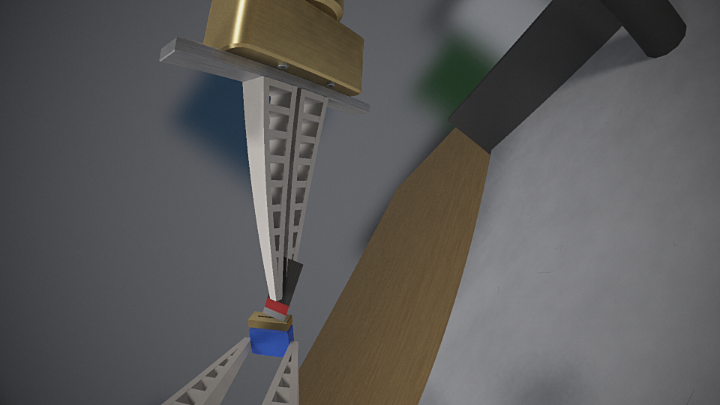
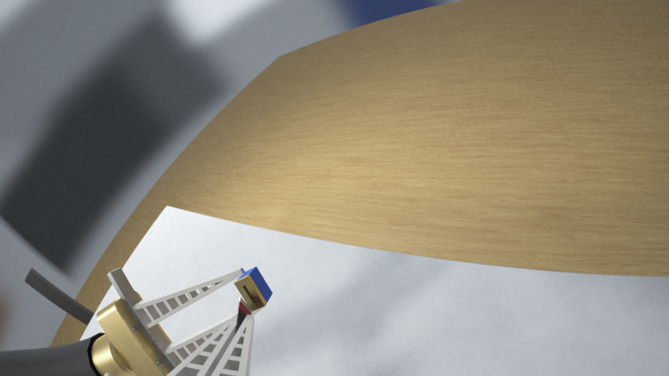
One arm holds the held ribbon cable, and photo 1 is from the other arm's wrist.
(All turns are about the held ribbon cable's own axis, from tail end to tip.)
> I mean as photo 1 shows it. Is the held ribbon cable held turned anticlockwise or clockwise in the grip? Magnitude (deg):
Anticlockwise, 28.4°
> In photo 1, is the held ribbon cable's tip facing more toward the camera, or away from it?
Away
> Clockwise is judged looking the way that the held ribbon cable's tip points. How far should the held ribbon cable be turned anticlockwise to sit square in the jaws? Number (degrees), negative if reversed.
-28.4
